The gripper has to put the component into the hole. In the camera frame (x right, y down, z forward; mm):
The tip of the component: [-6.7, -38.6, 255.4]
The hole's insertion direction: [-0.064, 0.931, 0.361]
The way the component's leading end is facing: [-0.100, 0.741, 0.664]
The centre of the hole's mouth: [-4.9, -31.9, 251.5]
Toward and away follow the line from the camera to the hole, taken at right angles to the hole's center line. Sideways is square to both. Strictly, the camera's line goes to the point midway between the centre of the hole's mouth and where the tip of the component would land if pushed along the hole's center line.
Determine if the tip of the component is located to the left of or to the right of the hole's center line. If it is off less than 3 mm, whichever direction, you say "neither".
neither
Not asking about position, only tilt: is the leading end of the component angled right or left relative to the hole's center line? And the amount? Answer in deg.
2 deg left
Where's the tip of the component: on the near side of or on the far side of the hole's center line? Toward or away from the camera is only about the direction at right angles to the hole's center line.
Far side
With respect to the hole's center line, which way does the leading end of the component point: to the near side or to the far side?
Far side
